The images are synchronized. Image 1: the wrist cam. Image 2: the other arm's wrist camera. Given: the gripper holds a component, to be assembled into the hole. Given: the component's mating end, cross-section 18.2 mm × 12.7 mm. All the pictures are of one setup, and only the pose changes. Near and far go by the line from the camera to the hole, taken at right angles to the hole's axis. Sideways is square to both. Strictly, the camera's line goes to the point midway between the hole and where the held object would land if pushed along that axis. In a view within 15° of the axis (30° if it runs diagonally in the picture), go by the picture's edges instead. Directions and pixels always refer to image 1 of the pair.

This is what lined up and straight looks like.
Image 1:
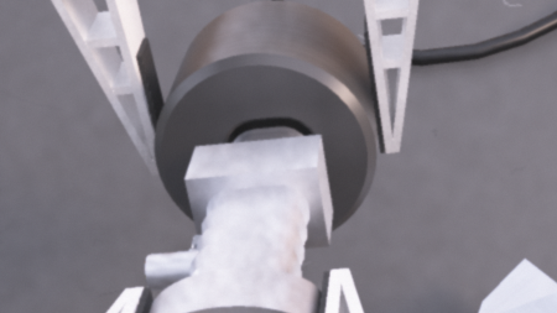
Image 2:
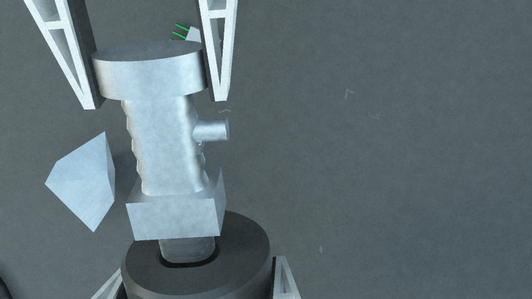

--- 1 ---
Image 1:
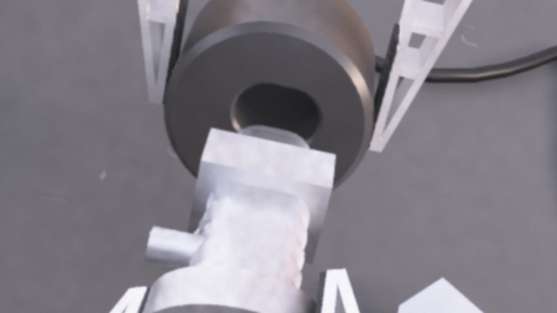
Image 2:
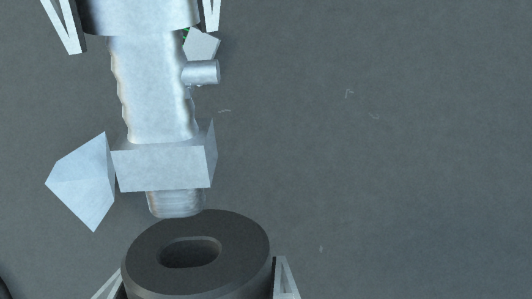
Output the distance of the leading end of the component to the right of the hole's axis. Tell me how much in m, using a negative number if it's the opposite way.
+0.0004
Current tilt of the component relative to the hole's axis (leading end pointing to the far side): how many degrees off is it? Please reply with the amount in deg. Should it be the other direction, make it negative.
0

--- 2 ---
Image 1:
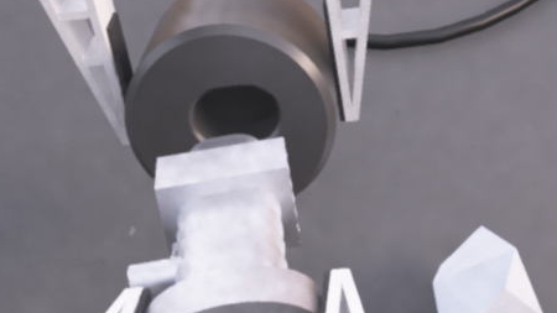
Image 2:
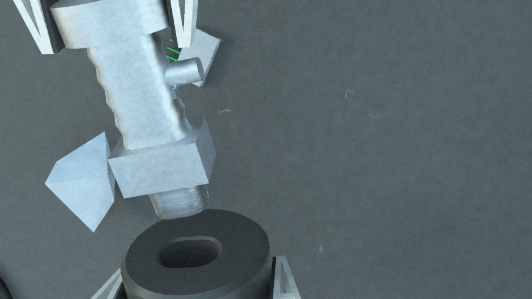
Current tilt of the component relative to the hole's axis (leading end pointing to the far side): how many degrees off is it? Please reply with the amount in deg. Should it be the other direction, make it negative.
+3

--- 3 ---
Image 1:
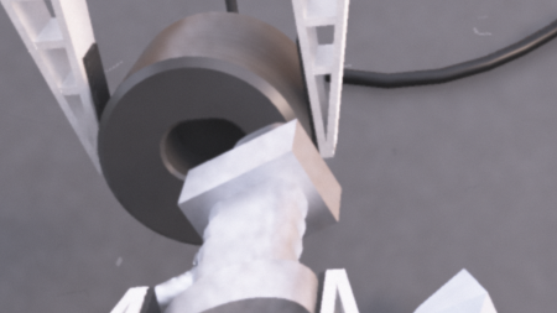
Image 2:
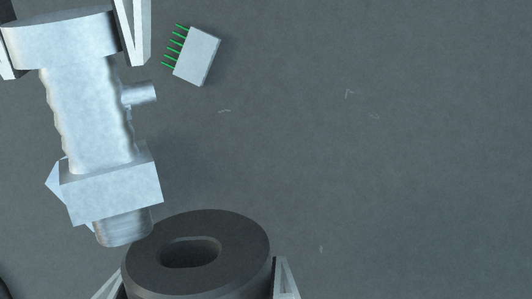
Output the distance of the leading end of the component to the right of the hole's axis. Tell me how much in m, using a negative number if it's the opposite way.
+0.0139
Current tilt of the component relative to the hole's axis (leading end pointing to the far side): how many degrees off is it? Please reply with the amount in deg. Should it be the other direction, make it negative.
-2

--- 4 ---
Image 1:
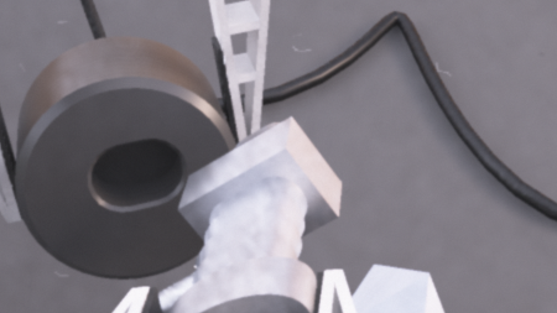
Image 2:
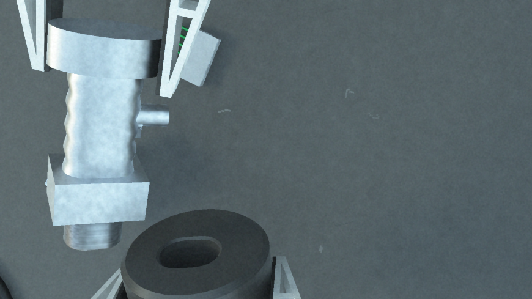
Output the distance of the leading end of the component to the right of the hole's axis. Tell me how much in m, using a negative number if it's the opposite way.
+0.0301
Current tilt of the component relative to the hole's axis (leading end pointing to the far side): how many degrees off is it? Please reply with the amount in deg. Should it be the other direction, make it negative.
-2
